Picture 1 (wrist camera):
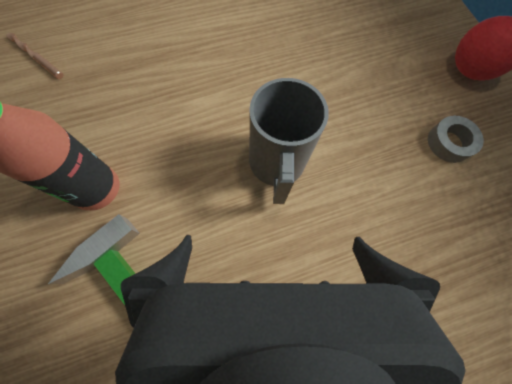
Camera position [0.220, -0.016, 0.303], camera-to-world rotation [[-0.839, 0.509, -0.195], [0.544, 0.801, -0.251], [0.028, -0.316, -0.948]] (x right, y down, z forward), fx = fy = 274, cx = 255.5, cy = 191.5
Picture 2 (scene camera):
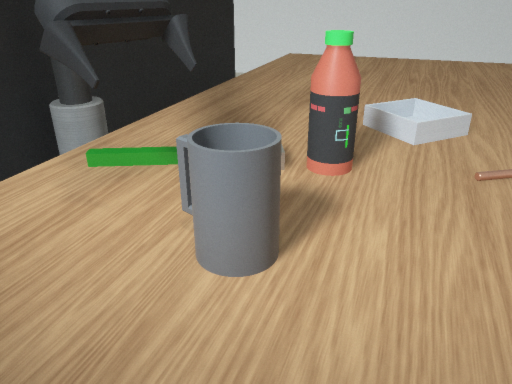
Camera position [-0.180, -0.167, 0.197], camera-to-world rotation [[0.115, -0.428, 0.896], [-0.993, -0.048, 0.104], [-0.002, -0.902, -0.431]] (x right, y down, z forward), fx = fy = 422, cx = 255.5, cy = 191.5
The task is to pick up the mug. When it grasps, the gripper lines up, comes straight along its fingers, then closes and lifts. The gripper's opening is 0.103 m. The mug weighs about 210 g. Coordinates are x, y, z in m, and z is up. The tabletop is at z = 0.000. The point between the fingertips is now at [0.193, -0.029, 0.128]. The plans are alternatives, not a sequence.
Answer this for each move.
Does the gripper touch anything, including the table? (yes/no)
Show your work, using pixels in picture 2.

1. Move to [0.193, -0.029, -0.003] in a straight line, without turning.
Path of the gripper's tip: [150, 75] to [164, 206]
Height above the table: 0.128 m to -0.003 m
After 0.125 m, a finger hits the table at [116, 221].
Answer: yes

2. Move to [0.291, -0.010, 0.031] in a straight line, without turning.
Path of the gripper's tip: [150, 75] to [171, 143]
Height above the table: 0.128 m to 0.031 m
Nothing is in the way.
Answer: no

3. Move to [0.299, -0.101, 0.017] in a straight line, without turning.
Path of the gripper's tip: [150, 75] to [247, 154]
Height above the table: 0.128 m to 0.017 m
After 0.156 m, a finger hits the hammer at [266, 140].
Answer: yes

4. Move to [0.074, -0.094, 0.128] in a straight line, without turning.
Path of the gripper's tip: [150, 75] to [186, 112]
Height above the table: 0.128 m to 0.128 m
Nothing is in the way.
Answer: no

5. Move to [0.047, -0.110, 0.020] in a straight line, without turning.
Path of the gripper's tip: [150, 75] to [209, 280]
Height above the table: 0.128 m to 0.020 m
After 0.121 m, a finger hits the mug at [231, 162].
Answer: yes
